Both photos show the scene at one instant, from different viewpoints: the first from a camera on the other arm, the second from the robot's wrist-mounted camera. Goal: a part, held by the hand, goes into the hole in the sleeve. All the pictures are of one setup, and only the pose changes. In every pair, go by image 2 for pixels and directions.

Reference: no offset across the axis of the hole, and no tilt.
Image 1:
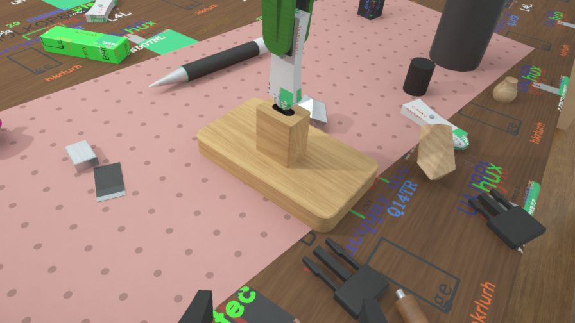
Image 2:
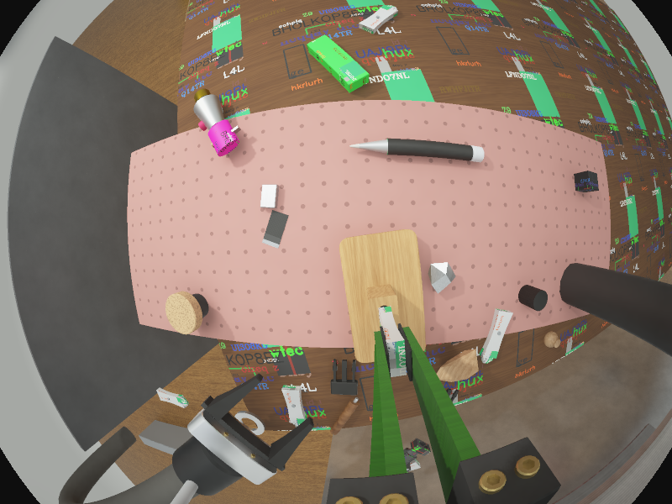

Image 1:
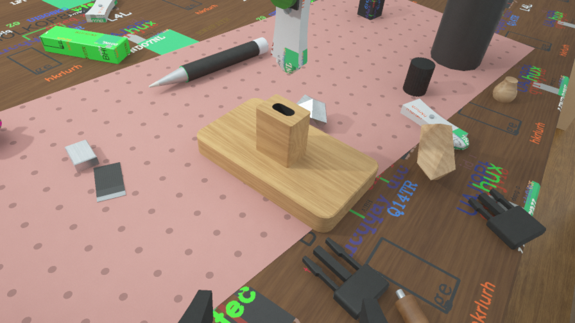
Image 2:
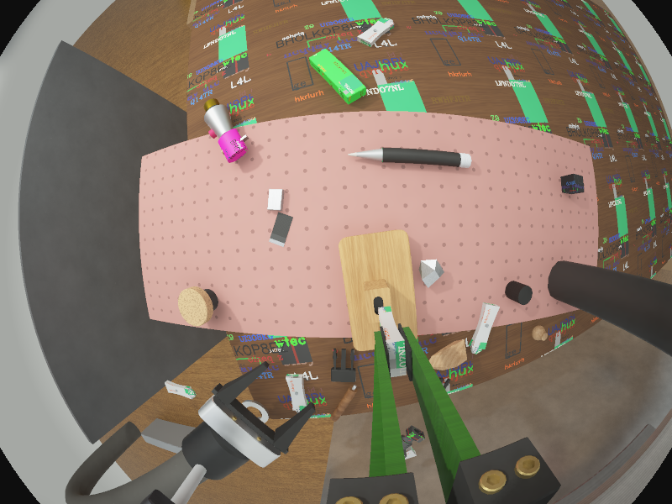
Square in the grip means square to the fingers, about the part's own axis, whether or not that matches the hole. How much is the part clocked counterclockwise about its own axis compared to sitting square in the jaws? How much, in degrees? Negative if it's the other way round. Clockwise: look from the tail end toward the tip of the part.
0
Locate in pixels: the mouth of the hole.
(378, 305)
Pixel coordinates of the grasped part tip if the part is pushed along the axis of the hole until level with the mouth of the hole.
(381, 305)

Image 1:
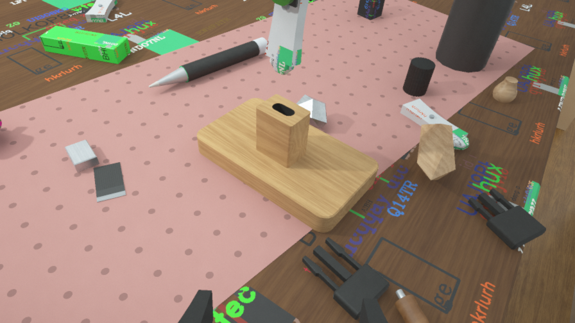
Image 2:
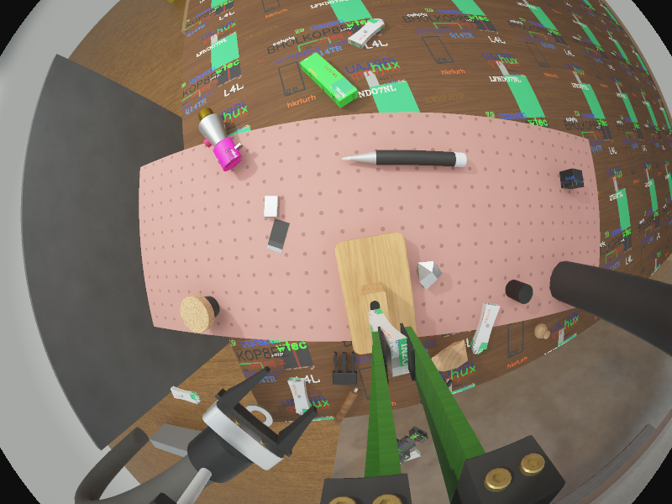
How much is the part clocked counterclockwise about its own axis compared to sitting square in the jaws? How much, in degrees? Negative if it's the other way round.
0
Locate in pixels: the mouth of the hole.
(375, 309)
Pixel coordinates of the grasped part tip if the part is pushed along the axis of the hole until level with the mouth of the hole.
(372, 308)

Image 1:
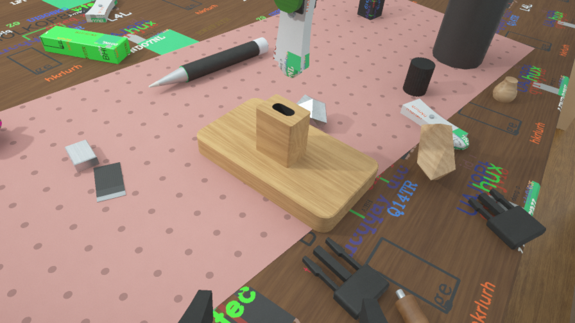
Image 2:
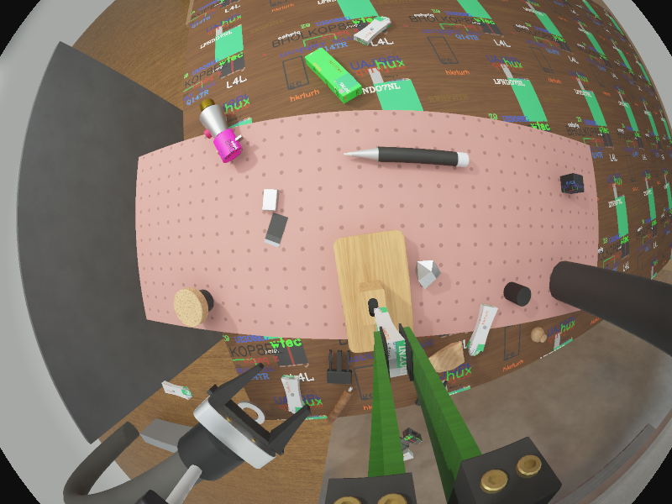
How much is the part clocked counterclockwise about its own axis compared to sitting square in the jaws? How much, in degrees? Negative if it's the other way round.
0
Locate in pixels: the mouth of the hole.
(373, 307)
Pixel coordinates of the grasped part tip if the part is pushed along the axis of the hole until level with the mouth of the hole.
(377, 307)
